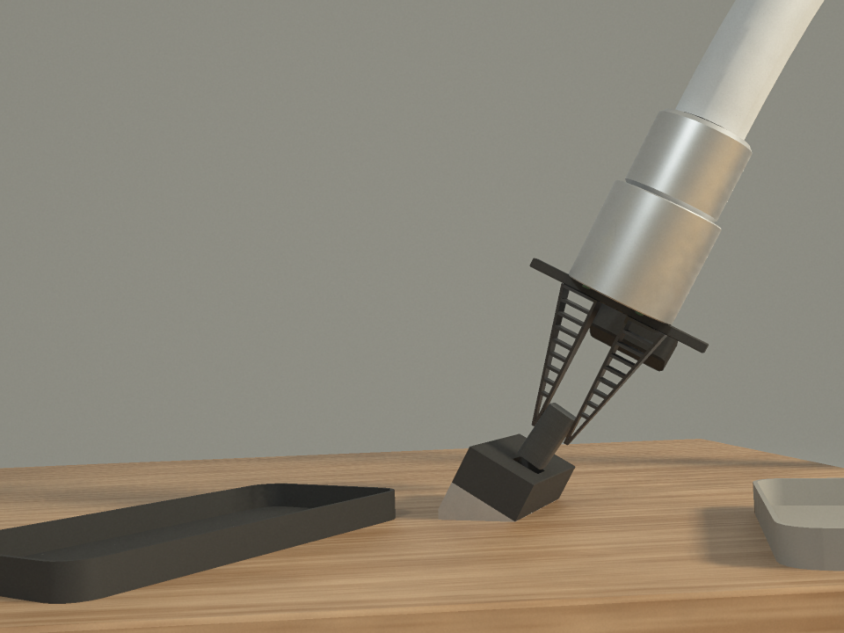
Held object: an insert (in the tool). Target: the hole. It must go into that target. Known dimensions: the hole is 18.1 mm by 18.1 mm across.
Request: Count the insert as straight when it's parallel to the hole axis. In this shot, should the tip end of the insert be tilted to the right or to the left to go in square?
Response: It should be tilted to the right.

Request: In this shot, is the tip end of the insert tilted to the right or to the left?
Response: It's tilted to the left.
